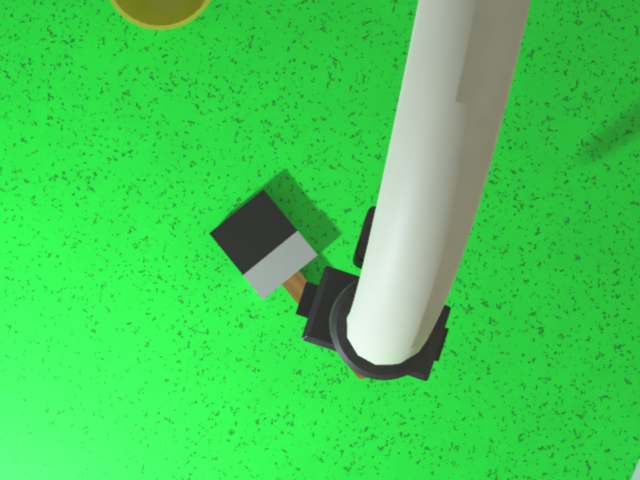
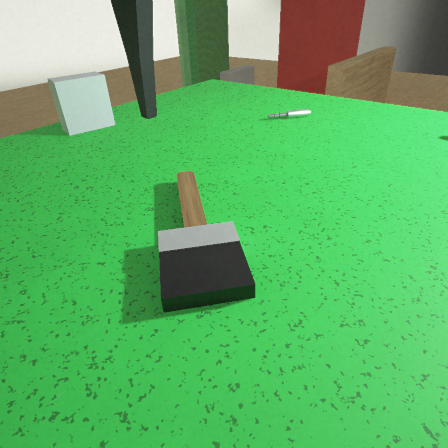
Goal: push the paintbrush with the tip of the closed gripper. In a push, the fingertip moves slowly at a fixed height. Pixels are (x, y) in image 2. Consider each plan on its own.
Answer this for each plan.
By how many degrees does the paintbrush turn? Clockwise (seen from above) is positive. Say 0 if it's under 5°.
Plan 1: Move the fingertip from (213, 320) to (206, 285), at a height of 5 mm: 0
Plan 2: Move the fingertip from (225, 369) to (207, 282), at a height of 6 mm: 0
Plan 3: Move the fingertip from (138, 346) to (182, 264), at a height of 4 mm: 0
